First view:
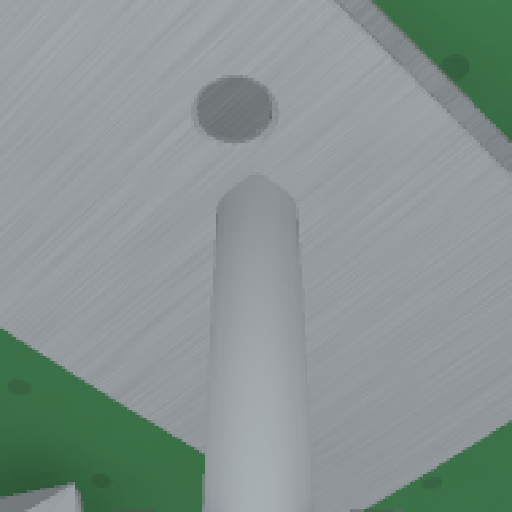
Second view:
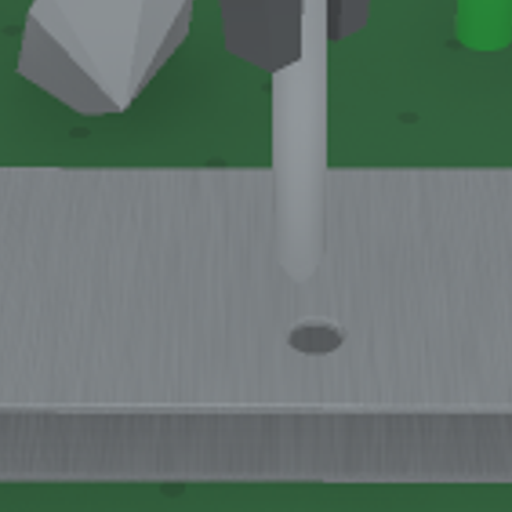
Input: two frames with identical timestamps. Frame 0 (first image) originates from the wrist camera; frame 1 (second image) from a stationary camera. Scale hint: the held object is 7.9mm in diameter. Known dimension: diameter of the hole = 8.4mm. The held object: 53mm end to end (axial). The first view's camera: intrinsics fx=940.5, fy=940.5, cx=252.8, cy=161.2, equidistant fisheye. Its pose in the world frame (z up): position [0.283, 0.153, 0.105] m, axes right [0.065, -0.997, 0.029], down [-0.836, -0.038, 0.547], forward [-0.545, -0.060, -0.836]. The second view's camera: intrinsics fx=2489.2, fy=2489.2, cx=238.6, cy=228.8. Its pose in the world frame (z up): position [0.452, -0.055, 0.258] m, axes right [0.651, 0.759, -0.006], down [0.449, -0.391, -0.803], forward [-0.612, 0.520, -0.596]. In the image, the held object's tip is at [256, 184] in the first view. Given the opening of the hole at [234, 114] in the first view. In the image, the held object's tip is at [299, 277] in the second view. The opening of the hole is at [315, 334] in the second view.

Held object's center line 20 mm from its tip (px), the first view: [257, 327]
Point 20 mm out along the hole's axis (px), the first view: [237, 223]
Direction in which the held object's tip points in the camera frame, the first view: [0.00, -0.58, 0.81]
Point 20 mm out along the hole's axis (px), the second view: [317, 231]
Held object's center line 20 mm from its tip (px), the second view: [299, 166]
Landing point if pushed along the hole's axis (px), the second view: [299, 336]
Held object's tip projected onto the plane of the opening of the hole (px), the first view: [253, 125]

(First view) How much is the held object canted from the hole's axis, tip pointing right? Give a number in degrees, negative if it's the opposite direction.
2

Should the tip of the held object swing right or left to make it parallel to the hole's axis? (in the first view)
Left

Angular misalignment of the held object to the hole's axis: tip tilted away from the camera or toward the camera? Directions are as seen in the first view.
Toward

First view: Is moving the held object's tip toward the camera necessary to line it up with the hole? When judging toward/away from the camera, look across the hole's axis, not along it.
Yes

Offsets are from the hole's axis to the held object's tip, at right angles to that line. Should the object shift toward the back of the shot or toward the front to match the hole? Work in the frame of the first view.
Toward the front
